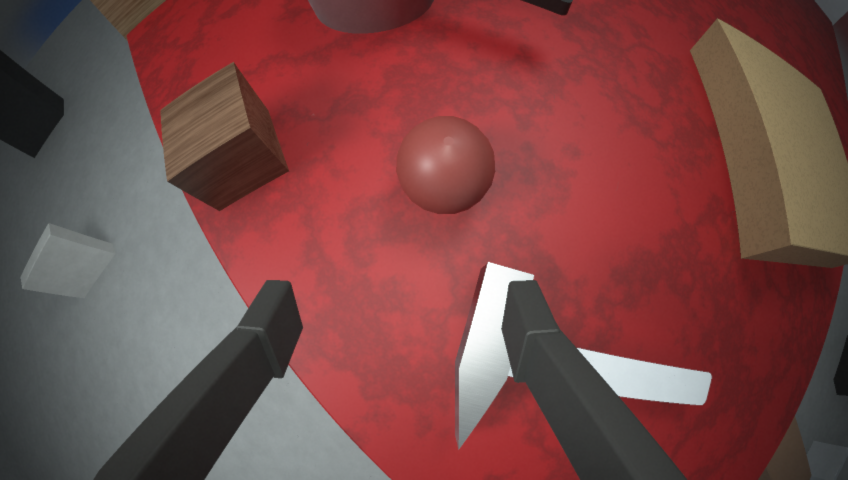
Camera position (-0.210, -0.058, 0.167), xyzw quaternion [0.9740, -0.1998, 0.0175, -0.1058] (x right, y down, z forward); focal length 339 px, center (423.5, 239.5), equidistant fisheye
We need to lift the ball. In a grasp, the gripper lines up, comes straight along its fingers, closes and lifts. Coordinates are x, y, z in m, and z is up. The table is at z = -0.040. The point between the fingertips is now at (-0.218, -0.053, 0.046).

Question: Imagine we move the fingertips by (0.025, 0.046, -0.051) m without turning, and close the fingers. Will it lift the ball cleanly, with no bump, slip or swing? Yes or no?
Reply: No

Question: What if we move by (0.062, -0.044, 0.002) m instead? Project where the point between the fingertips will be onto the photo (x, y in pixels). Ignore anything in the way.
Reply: (596, 345)

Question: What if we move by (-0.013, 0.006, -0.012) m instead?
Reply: (364, 308)

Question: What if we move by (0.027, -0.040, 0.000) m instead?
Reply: (510, 377)

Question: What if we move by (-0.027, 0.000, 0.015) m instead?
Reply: (317, 338)

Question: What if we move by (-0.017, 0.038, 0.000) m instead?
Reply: (318, 230)

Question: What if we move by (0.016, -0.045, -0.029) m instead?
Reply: (478, 386)

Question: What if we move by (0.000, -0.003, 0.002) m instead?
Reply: (401, 316)

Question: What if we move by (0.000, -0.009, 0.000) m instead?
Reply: (408, 331)
